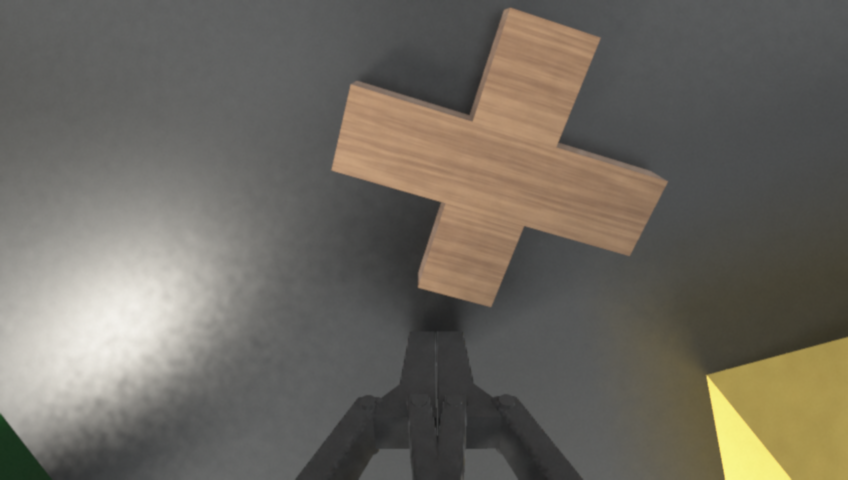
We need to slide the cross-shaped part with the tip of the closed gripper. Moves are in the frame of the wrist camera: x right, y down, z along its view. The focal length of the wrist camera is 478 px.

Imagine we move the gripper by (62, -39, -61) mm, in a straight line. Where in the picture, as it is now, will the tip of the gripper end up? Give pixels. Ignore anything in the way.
(699, 238)

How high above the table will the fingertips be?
44 mm

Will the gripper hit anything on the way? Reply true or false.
false
